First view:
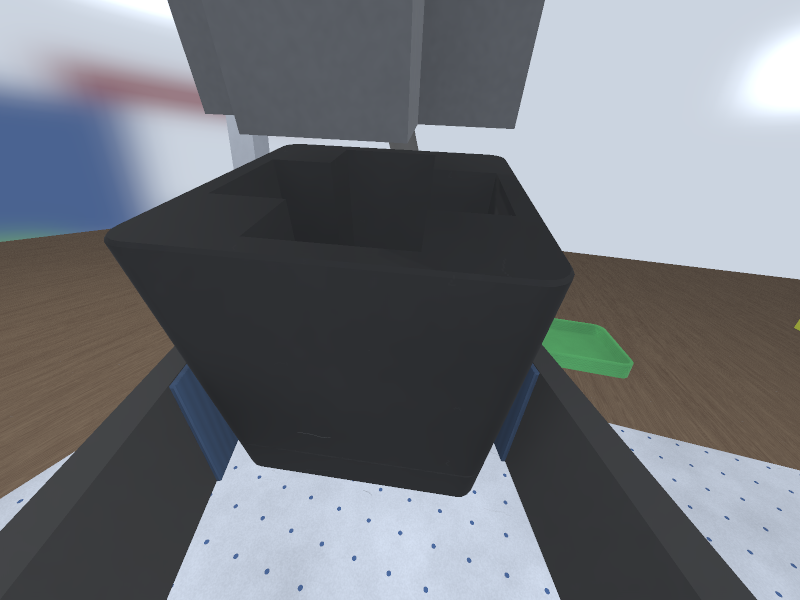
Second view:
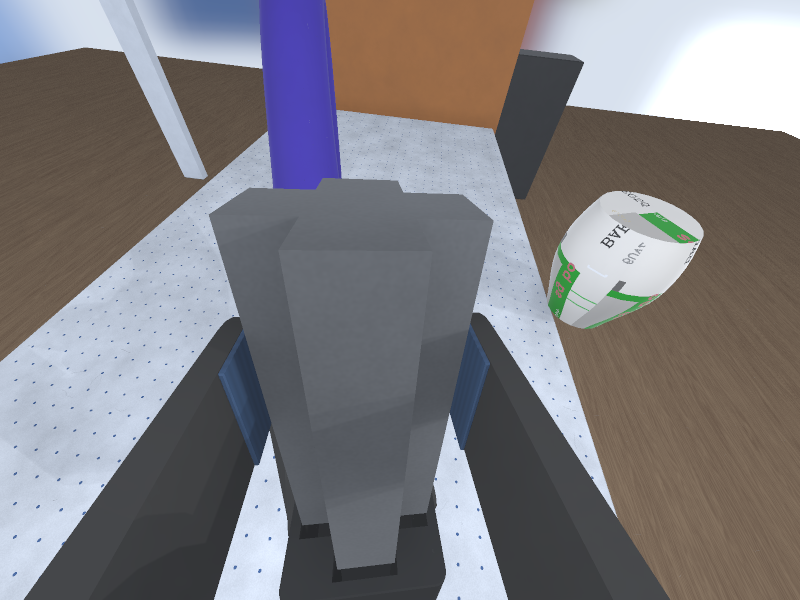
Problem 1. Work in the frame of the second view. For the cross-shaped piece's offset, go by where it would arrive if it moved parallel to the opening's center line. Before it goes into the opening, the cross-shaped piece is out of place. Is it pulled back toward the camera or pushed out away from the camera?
Pulled back
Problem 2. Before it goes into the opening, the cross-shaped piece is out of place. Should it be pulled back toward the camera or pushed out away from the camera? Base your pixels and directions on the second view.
Pushed out
